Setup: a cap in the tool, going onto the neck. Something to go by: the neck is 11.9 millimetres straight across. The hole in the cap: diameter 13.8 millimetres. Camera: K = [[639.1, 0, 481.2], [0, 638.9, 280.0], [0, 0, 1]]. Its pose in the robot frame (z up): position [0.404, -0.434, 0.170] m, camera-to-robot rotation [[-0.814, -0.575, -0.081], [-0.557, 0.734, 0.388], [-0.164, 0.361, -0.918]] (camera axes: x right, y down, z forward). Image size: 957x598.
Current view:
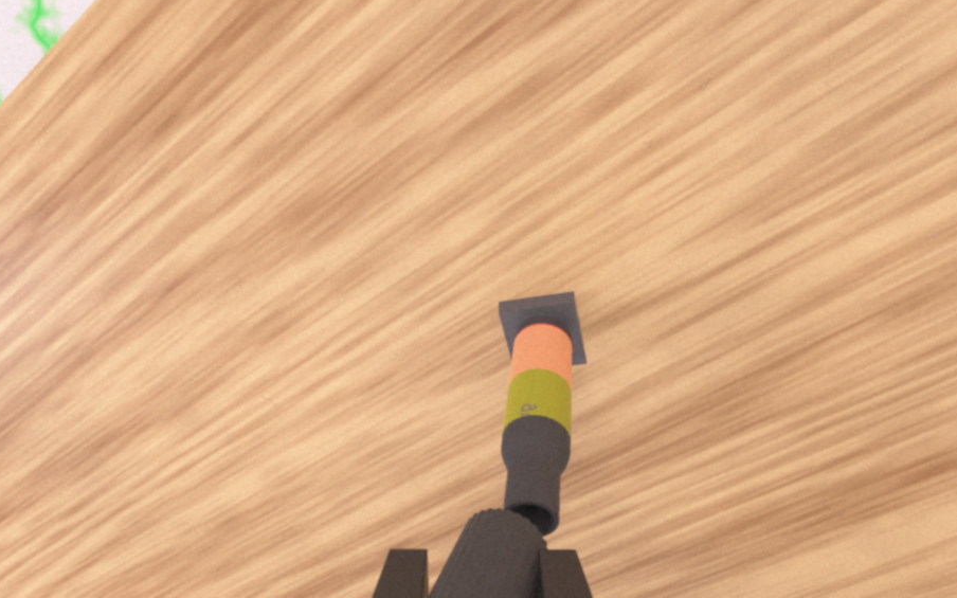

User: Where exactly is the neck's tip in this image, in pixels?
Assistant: (530, 520)
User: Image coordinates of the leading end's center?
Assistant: (505, 545)
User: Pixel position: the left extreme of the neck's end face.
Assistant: (502, 516)
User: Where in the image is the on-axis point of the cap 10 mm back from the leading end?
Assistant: (489, 582)
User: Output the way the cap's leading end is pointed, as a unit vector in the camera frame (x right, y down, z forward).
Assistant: [0.33, -0.34, 0.88]
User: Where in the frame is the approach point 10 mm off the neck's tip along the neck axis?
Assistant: (527, 562)
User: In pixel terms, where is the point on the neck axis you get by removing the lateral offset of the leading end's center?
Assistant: (528, 543)
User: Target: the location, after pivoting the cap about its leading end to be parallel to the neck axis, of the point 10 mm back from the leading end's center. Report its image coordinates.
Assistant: (500, 591)
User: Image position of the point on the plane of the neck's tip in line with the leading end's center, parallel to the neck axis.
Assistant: (508, 521)
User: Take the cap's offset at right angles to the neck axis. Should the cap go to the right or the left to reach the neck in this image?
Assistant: The right
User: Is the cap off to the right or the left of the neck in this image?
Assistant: The left
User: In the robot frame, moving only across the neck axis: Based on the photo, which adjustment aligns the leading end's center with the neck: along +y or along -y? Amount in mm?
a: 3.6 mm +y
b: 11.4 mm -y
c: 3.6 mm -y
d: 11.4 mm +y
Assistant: c
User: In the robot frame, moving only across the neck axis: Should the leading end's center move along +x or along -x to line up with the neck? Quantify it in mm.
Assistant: 3.2 mm -x
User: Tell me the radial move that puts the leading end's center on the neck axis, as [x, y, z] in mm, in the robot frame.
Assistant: [-3.2, -3.6, 0.0]
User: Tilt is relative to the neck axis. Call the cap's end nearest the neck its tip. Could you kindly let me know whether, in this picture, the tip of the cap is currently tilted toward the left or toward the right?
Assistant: The tip is tilted toward the right.
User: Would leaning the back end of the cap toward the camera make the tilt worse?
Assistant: Yes
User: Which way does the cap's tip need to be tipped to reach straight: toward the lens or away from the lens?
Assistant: Toward the lens, by 10°.
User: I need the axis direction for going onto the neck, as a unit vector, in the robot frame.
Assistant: [0.13, -0.12, -0.98]
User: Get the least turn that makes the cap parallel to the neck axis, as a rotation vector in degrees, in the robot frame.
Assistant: [-2, -16, 2]
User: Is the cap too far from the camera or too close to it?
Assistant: Too far from the camera, by 1.5 mm.
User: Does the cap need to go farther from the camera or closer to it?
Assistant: Closer to the camera, by 1.5 mm.
